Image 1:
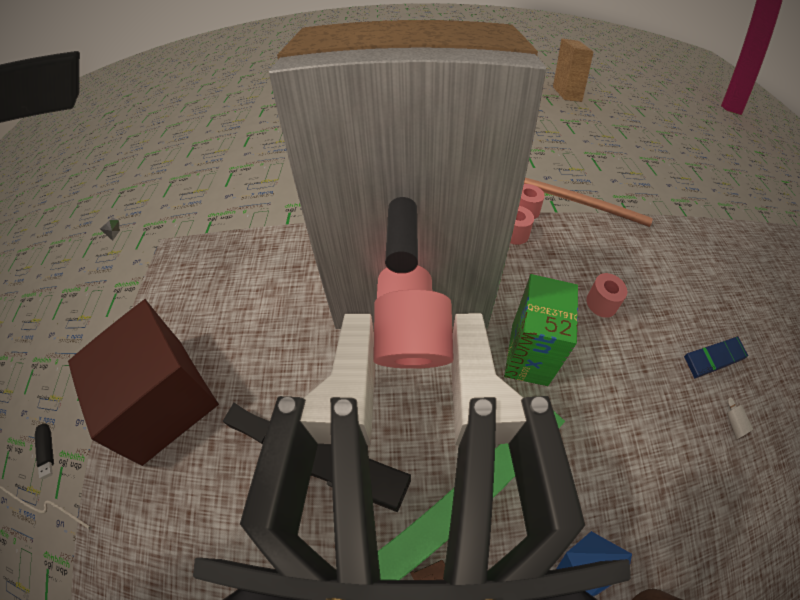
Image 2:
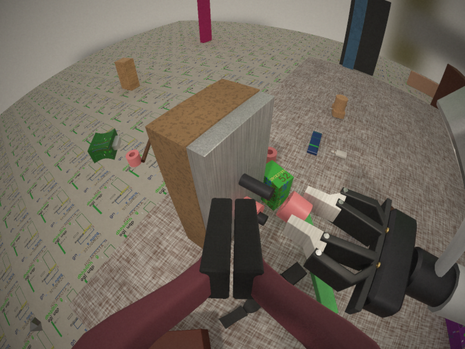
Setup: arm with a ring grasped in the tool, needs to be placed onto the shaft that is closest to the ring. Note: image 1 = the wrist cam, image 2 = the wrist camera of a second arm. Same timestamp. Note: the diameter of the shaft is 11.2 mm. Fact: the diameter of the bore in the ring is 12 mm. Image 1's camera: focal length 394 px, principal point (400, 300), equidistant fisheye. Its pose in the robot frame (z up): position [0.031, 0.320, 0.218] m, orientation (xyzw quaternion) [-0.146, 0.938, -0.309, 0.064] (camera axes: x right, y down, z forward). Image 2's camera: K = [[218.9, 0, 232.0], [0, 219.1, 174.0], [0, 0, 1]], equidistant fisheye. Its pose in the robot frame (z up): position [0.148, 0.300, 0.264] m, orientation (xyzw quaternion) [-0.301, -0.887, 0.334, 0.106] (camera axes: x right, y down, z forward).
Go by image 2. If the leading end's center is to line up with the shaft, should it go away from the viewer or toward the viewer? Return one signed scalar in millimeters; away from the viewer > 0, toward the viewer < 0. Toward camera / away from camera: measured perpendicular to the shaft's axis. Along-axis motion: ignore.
-7

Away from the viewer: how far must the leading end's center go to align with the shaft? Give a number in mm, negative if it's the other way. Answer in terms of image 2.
-7

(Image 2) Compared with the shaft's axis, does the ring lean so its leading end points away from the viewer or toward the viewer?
Toward

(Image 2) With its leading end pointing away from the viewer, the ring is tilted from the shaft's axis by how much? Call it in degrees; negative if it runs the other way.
-14

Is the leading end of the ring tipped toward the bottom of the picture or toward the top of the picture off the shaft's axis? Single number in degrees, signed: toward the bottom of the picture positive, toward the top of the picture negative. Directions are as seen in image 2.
-9

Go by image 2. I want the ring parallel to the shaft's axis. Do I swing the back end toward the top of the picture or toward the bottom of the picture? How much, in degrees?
9 degrees up
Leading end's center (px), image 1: (412, 303)
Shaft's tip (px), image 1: (401, 262)
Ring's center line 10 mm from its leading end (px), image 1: (413, 332)
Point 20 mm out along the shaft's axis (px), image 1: (400, 311)
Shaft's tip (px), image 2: (271, 194)
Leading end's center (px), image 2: (285, 202)
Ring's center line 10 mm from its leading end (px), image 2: (294, 209)
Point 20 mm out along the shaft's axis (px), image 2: (292, 206)
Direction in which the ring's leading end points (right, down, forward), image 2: [-0.79, -0.60, 0.15]
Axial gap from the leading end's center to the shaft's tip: 12 mm
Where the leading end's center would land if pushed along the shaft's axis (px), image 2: (272, 196)
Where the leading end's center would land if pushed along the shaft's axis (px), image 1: (412, 275)
